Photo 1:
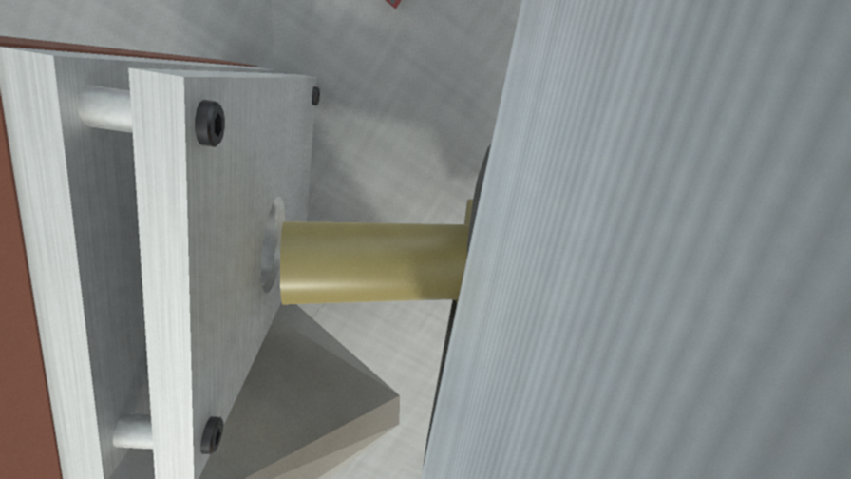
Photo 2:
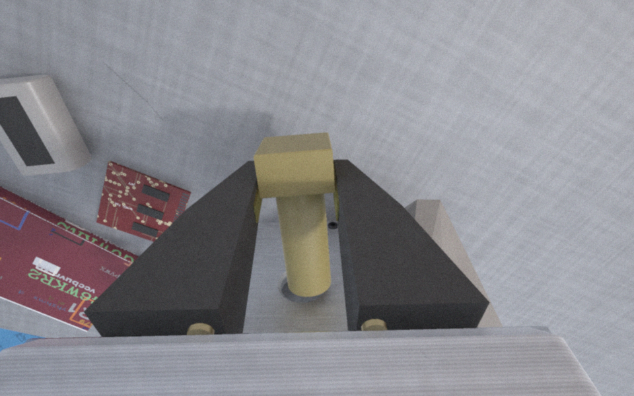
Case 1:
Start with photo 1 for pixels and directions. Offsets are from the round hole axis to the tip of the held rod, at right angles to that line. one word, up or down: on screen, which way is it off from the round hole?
down
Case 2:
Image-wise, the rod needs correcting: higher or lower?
Higher
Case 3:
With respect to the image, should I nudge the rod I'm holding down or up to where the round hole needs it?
up
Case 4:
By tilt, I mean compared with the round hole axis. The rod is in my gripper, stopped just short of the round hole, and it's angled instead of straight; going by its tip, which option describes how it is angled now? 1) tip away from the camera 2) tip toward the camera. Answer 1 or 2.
2
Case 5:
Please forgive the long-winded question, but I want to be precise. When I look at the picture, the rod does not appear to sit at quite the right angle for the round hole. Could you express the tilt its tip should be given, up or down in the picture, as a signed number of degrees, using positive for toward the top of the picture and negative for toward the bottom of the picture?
+7°
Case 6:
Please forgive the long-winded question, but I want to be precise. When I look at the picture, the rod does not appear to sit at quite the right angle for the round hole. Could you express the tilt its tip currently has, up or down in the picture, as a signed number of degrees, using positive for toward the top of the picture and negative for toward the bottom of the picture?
-7°
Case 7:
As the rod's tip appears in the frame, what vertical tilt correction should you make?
Tip tilted up
